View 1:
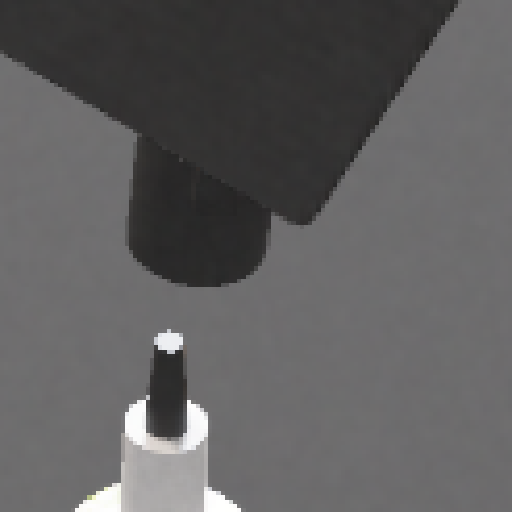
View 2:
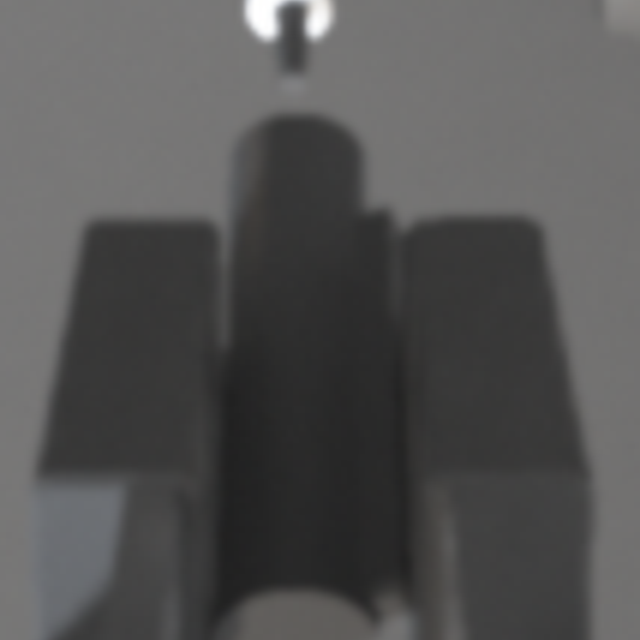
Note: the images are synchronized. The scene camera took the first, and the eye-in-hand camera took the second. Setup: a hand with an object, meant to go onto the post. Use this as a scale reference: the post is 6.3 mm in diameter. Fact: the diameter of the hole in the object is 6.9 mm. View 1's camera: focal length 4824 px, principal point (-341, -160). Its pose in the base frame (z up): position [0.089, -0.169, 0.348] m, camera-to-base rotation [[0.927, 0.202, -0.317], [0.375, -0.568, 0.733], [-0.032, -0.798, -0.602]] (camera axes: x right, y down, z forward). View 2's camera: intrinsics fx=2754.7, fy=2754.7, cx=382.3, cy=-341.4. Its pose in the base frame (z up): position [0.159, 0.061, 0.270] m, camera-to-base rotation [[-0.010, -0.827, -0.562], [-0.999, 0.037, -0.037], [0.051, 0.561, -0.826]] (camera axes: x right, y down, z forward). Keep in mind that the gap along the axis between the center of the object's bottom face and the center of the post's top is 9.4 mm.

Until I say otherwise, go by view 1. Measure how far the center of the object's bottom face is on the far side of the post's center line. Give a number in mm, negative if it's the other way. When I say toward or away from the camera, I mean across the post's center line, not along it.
-0.6
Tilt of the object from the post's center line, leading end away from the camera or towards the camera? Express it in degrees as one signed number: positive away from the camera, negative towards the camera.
-1
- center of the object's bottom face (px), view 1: (196, 243)
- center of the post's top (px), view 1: (169, 341)
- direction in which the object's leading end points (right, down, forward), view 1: [-0.03, 0.80, 0.60]
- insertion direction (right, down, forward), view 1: [0.03, 0.80, 0.60]
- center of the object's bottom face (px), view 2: (297, 162)
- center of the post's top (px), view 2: (292, 83)
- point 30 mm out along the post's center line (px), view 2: (304, 417)
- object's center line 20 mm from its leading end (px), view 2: (297, 382)
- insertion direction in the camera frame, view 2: [-0.05, -0.56, 0.83]
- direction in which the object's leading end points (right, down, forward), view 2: [-0.02, -0.52, 0.85]
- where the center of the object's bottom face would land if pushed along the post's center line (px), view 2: (294, 67)
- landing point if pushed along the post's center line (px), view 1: (191, 348)
